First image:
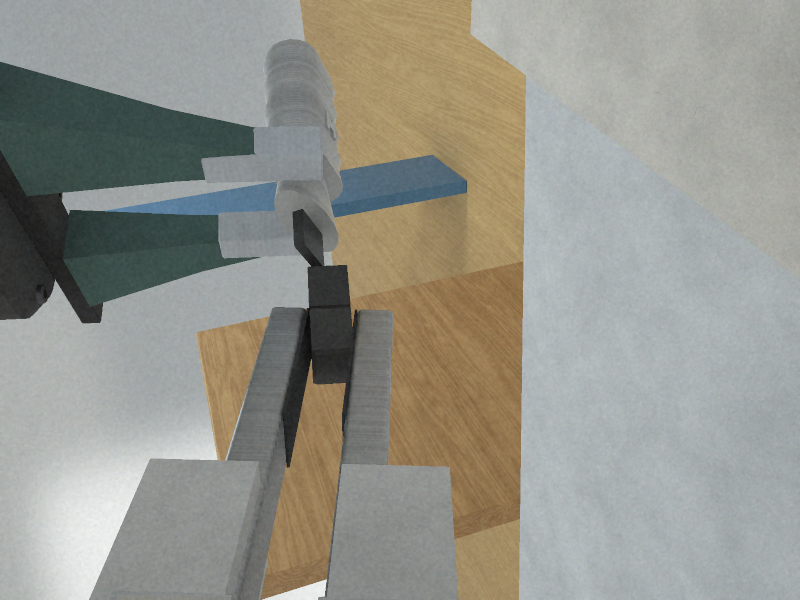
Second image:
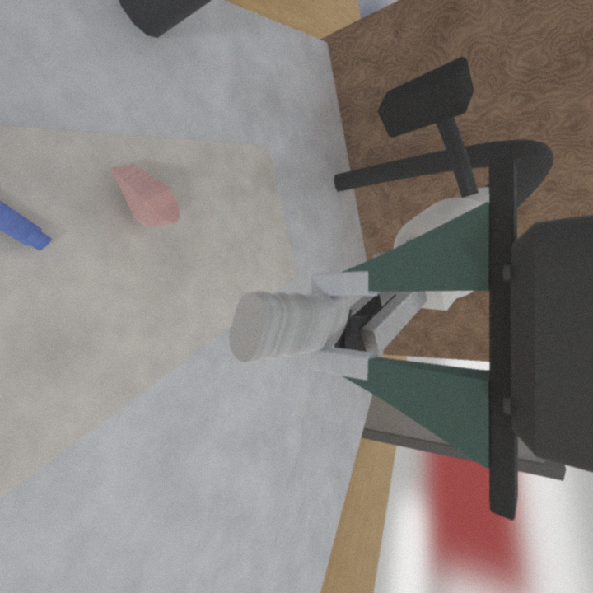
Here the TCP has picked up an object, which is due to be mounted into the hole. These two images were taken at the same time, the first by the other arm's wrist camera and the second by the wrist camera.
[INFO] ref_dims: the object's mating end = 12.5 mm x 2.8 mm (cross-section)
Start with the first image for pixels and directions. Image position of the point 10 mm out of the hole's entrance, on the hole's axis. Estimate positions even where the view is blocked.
(324,252)
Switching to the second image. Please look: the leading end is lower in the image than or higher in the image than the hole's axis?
higher
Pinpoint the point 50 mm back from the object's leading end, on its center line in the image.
(277,325)
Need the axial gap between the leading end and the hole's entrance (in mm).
2.9 mm
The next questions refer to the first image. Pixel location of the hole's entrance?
(327,284)
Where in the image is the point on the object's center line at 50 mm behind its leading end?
(301,109)
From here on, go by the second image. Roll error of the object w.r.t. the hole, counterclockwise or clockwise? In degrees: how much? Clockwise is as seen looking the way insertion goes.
clockwise, 23 degrees
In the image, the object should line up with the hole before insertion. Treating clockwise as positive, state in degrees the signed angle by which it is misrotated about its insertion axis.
+23°
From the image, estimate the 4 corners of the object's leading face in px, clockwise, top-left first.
(348,308), (352,310), (344,331), (340,329)
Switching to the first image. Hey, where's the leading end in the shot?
(309,257)
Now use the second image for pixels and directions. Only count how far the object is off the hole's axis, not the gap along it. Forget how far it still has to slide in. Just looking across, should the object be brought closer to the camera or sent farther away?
farther away
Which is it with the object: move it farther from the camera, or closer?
Move it farther from the camera, 5.6 mm.
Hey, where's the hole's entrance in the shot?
(341,336)
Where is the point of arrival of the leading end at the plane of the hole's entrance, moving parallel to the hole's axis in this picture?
(349,319)
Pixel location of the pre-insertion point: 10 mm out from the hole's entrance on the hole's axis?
(331,338)
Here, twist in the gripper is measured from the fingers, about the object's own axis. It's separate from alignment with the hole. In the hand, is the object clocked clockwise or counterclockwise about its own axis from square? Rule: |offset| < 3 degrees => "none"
clockwise
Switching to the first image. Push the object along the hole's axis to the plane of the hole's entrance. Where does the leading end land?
(310,267)
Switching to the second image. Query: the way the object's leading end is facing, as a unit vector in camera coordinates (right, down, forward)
[0.65, 0.02, 0.76]
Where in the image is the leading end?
(346,320)
